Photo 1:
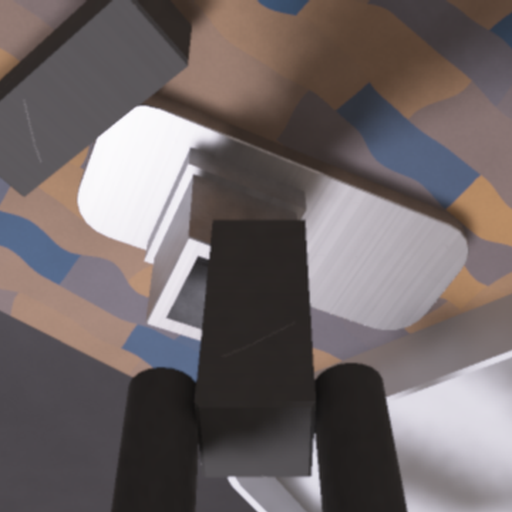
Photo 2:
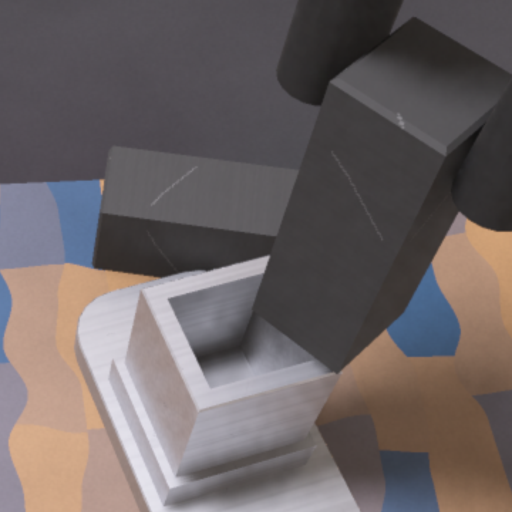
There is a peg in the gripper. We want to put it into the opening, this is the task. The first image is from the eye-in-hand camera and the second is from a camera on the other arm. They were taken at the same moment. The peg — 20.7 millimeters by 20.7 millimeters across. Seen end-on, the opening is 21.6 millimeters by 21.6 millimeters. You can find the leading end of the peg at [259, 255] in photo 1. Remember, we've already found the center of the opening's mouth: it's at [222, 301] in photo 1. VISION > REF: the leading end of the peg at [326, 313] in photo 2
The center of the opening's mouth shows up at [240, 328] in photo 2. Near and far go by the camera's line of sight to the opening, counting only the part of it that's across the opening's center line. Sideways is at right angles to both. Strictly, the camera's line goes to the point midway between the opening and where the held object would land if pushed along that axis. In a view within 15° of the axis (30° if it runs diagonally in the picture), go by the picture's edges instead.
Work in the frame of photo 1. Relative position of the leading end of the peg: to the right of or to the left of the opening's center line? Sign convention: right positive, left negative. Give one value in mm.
9
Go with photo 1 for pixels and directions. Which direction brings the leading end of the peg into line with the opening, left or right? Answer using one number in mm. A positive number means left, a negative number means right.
9
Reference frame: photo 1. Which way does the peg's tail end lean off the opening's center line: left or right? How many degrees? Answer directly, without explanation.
1.9 deg left
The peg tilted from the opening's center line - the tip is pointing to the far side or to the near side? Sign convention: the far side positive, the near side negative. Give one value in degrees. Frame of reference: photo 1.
0.9
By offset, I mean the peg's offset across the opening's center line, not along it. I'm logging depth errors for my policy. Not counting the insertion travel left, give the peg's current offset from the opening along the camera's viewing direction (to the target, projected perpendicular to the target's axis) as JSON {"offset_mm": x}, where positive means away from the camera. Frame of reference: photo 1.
{"offset_mm": -15}
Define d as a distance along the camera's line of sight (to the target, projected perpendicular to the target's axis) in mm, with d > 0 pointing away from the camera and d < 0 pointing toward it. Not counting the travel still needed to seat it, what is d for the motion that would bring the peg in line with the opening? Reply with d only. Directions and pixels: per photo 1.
15
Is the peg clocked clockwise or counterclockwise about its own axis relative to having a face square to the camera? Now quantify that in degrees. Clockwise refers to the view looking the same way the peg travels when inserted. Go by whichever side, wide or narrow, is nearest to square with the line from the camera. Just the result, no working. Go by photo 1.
1.7 deg counterclockwise
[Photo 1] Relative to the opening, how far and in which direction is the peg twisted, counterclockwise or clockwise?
It's twisted 25.7° counterclockwise.
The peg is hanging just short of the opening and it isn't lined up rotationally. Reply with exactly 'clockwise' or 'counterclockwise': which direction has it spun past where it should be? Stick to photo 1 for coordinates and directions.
counterclockwise
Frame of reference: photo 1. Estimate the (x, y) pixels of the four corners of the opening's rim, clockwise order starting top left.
[197, 255], [280, 284], [244, 343], [165, 318]
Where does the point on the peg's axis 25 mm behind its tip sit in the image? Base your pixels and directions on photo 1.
[258, 326]
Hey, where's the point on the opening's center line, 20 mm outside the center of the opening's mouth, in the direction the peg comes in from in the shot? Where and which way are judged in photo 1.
[220, 359]
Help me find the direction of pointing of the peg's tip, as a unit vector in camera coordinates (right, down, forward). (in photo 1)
[0.02, -0.67, 0.74]
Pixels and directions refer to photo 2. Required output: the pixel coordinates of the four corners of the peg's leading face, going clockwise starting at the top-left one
[256, 312], [318, 259], [396, 315], [335, 371]
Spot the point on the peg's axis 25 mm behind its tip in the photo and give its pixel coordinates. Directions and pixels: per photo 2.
[365, 225]
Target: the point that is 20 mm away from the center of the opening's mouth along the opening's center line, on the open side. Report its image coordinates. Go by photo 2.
[264, 263]
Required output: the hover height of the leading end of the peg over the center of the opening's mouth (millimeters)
1
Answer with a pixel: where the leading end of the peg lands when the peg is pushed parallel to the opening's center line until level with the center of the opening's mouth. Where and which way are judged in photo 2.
[325, 315]
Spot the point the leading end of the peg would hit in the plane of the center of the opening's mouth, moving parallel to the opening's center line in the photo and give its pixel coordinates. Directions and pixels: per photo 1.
[259, 253]
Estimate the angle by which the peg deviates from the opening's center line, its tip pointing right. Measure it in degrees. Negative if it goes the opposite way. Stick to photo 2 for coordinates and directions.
1.4
